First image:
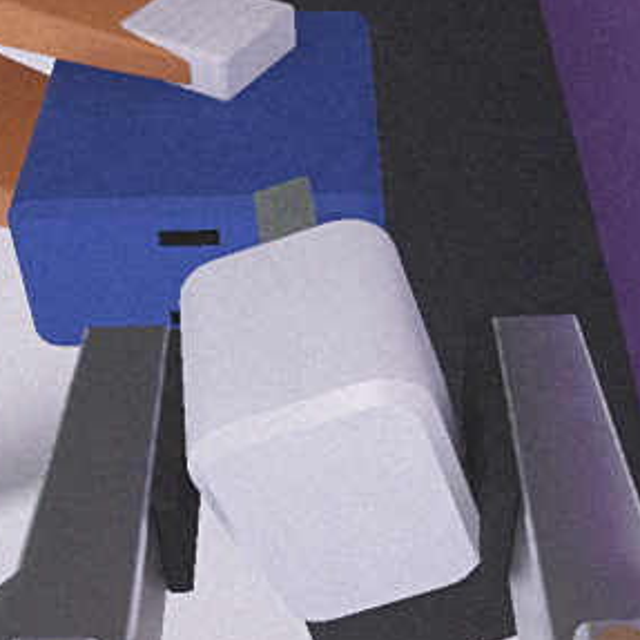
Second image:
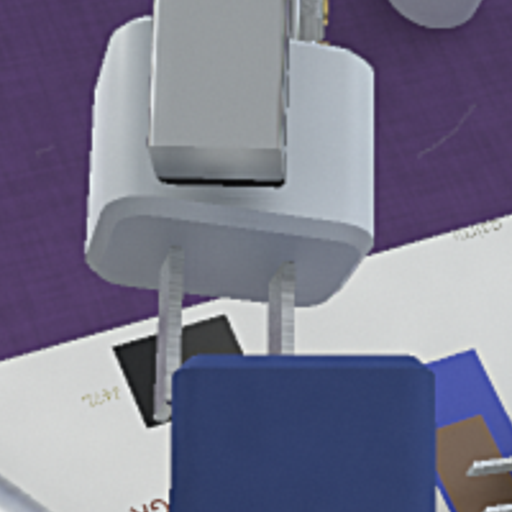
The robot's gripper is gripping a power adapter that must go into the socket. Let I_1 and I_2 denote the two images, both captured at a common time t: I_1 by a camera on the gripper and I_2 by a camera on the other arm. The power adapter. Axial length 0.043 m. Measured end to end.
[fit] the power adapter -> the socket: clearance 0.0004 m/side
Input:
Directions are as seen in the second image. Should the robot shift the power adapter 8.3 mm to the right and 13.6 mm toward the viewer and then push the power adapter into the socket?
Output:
No. Swing the power adapter's back end 6° toward the viewer, pivoting on its tip. Twist it 17° clockwise, as seen from its back end. Then make that move, and guide it straight in.
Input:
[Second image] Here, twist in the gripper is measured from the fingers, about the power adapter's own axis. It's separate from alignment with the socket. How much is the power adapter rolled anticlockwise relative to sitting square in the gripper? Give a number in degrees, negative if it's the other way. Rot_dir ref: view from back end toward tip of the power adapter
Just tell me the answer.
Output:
17
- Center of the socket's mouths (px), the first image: [194, 279]
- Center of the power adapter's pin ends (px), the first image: [299, 227]
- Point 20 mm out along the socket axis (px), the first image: [181, 398]
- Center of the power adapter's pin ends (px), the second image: [223, 419]
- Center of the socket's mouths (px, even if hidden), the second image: [302, 406]
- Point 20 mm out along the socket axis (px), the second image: [302, 219]
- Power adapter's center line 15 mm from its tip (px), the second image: [226, 293]
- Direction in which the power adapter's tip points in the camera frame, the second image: [-0.01, 0.96, -0.29]
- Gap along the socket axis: 1.8 mm
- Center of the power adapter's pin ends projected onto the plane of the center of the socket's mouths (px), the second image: [222, 435]
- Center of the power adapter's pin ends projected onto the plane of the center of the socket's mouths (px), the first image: [299, 218]
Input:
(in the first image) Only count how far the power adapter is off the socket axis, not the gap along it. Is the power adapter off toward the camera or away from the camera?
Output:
toward the camera
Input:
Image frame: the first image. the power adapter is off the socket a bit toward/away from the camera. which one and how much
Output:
toward, 10.3 mm
